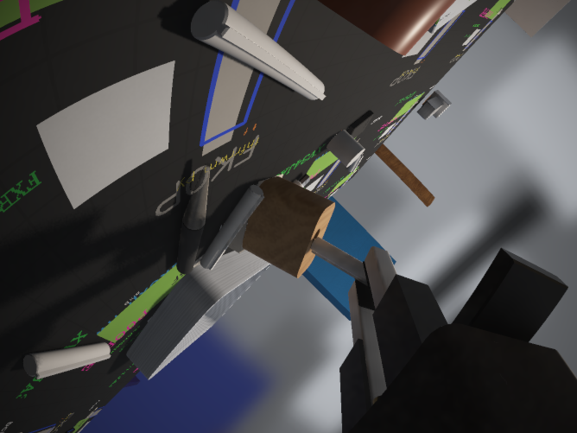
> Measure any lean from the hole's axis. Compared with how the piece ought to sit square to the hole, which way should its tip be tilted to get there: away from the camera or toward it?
Toward it
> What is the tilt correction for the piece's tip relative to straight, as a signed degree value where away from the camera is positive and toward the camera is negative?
-11°
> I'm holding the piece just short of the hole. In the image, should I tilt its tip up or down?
Down
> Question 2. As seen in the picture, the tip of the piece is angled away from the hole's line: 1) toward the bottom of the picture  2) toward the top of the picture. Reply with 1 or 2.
2
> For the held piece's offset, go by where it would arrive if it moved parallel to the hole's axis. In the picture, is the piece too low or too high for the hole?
It's too low in the picture.
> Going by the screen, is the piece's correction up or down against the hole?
The correction is up on the screen.
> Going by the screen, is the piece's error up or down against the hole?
The error is down on the screen.
